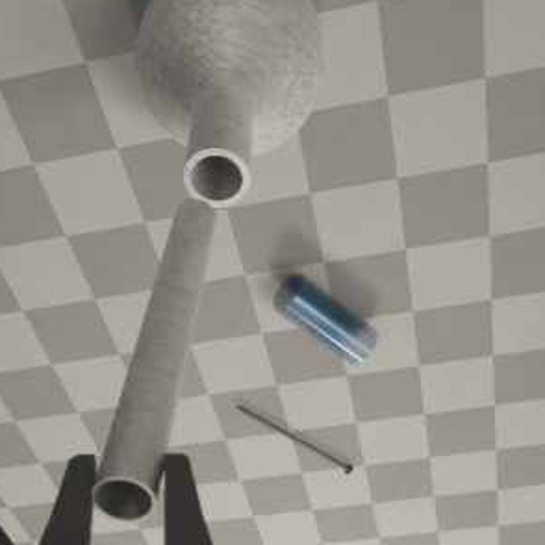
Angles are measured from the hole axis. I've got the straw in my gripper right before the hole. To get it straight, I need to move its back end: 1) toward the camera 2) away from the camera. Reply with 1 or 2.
2

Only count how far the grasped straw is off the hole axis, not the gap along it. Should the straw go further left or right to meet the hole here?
right

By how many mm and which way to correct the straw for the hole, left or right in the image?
4.2 mm right

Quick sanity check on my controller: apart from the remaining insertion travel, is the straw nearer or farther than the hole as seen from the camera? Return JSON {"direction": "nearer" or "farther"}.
{"direction": "farther"}

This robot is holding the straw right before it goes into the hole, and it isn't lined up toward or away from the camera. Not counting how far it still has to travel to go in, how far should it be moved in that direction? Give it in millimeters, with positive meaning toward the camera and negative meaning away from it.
+5.3 mm

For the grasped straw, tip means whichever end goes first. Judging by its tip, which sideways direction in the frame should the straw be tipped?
Left
